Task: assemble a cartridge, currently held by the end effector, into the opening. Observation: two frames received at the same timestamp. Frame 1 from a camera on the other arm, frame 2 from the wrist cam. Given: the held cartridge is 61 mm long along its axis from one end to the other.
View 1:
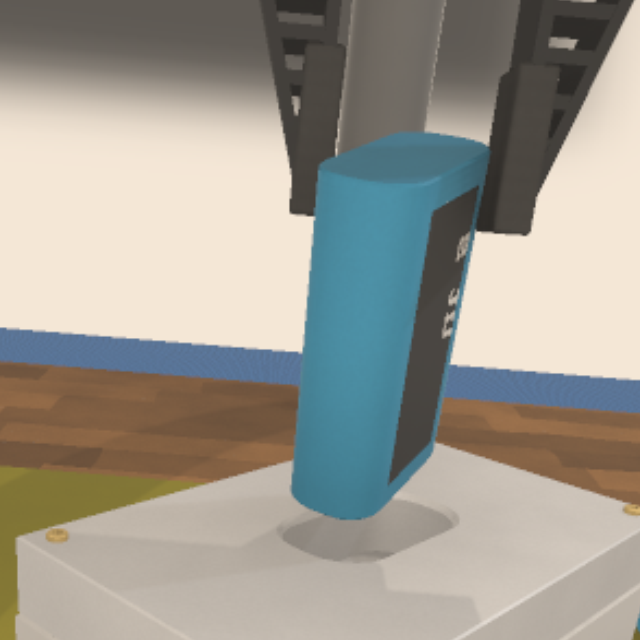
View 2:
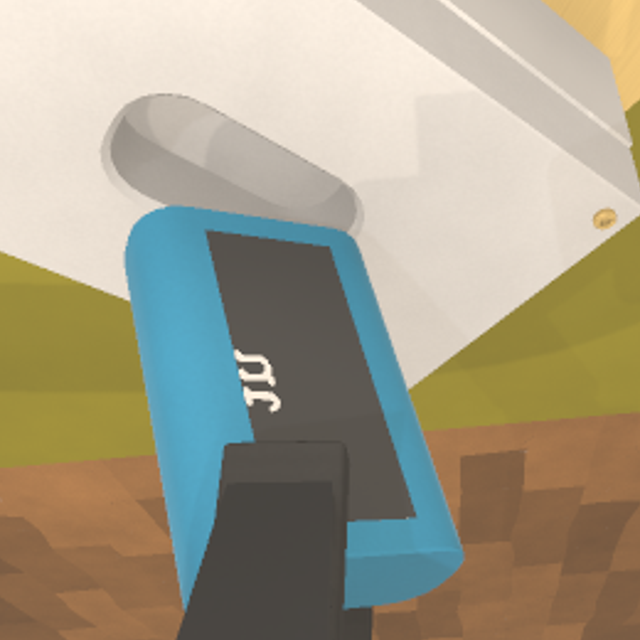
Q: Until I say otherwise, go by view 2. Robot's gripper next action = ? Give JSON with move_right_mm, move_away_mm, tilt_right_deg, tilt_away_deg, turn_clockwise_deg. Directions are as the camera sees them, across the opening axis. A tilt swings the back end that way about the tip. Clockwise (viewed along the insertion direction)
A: {"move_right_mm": -1.6, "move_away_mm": -2.8, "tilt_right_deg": -12, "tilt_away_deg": 2, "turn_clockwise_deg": 13}
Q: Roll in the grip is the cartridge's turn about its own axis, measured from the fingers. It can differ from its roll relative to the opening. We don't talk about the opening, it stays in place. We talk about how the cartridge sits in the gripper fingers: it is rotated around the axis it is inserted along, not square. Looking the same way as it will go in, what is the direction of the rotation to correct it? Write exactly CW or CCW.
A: CCW
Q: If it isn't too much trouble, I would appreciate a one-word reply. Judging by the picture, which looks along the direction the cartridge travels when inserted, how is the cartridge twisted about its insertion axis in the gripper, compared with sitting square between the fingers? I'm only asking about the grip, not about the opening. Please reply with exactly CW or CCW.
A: CW
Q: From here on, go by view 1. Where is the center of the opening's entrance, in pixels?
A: [371, 523]
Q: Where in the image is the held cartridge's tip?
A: [364, 469]
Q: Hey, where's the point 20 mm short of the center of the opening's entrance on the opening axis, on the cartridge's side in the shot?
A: [384, 432]
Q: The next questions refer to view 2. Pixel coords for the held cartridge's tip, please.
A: [246, 258]
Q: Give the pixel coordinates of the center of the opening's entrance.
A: [239, 192]
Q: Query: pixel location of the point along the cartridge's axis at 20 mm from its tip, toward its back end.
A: [271, 351]
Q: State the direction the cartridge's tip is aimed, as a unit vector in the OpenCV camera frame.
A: [-0.27, -0.86, 0.43]
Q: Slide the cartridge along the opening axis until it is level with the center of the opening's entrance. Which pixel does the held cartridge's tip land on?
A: [248, 206]
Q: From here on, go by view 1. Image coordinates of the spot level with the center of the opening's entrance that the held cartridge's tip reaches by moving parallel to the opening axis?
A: [357, 523]
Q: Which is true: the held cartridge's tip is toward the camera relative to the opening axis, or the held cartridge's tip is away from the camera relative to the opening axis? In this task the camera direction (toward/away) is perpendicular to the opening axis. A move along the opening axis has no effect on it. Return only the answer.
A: Toward
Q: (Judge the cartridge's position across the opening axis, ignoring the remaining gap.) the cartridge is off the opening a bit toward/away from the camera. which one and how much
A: toward, 1.3 mm
